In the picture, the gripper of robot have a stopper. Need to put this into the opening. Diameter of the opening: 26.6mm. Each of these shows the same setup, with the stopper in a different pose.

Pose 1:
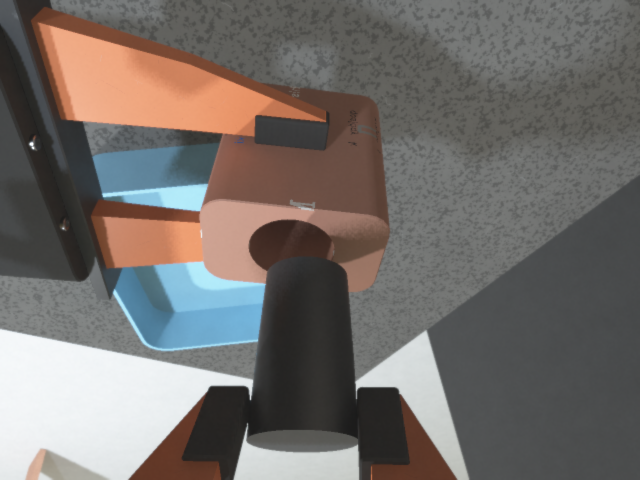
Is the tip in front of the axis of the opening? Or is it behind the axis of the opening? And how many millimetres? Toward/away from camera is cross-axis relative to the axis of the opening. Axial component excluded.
behind, 1 mm
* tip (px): [307, 277]

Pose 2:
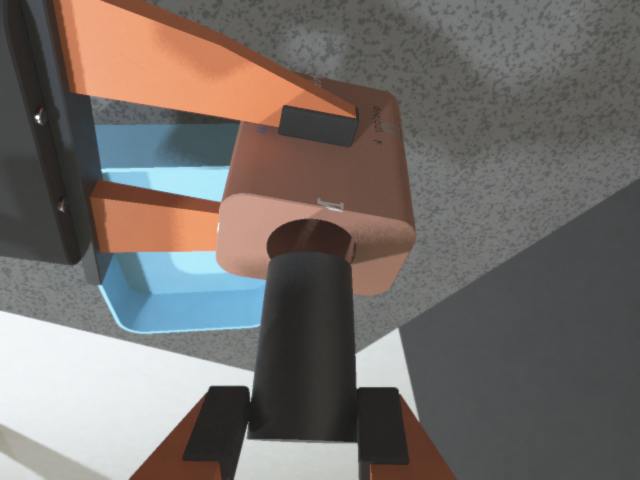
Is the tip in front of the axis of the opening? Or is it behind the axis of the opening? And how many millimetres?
0 mm
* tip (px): [309, 267]

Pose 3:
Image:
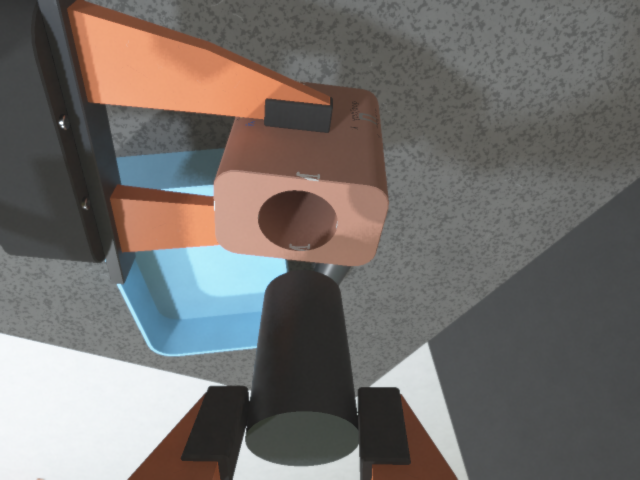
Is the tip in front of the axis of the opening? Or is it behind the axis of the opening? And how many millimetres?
behind, 10 mm
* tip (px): [302, 297]

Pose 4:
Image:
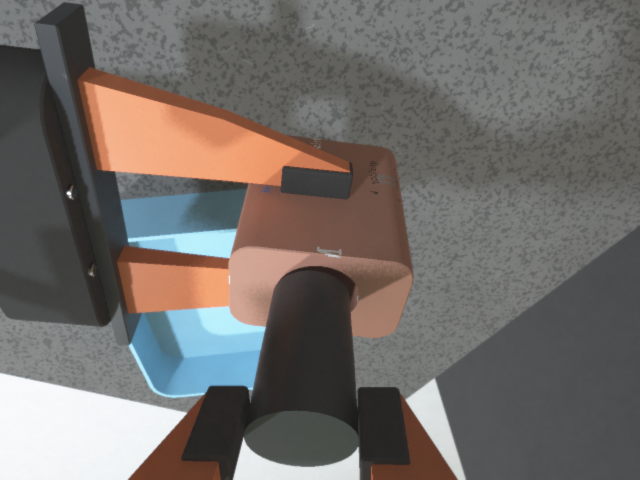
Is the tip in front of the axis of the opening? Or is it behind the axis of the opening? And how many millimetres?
in front, 1 mm
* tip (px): [311, 297]

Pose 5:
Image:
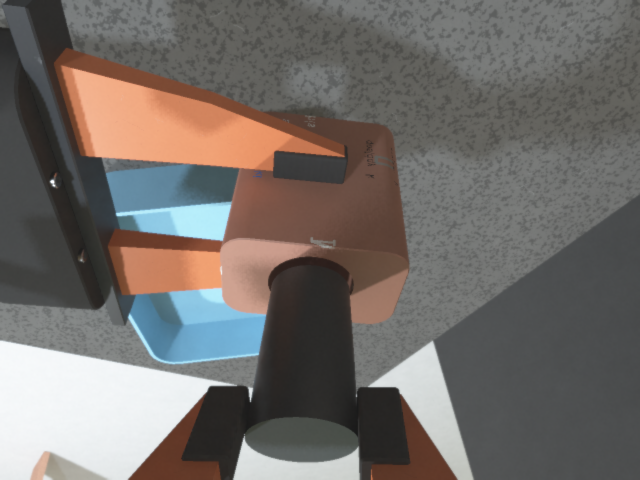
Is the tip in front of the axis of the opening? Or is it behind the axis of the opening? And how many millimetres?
0 mm
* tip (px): [310, 290]

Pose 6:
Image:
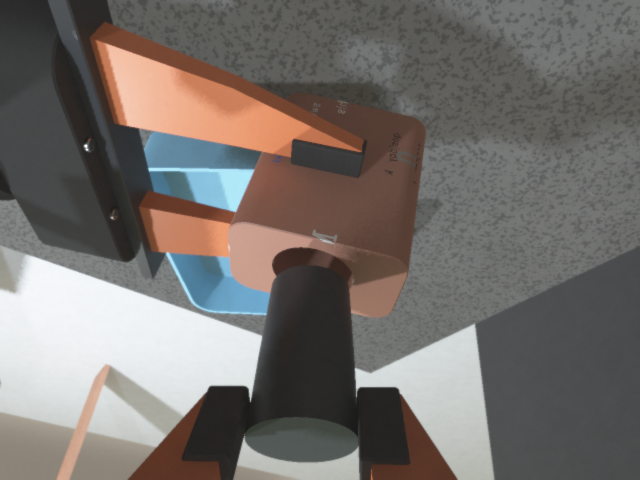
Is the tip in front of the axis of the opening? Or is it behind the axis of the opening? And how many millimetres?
in front, 2 mm
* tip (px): [310, 290]

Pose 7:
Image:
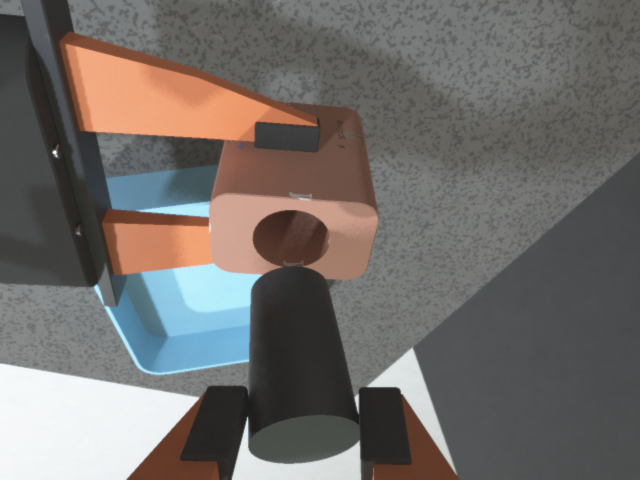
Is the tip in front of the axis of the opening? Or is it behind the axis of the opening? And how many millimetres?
0 mm
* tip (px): [289, 292]

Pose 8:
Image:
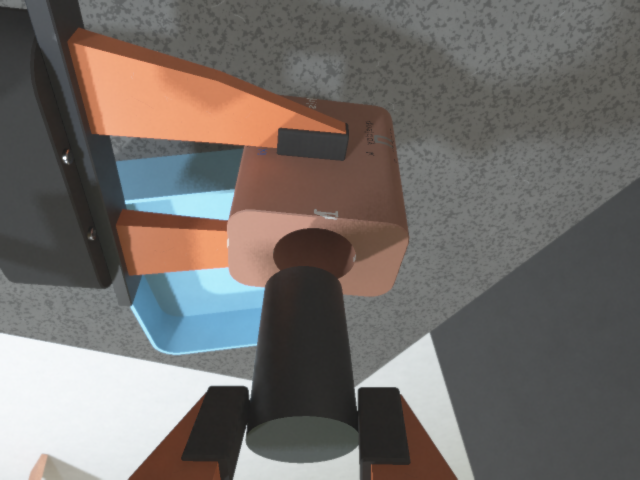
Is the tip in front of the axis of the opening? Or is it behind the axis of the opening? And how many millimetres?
behind, 2 mm
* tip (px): [303, 291]
